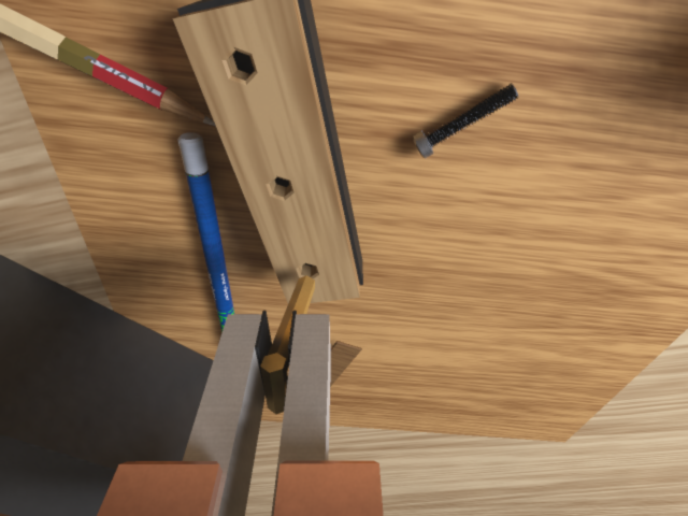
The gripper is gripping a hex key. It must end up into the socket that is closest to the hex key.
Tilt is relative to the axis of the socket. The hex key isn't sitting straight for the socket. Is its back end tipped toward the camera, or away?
Toward
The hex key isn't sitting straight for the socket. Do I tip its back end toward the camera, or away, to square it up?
Away
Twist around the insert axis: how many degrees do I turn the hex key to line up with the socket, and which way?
10°, counterclockwise
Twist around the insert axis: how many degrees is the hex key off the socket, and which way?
10°, clockwise
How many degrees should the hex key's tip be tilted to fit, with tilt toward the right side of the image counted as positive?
-8°
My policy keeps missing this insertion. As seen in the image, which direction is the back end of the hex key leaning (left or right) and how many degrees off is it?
Left, 8 degrees
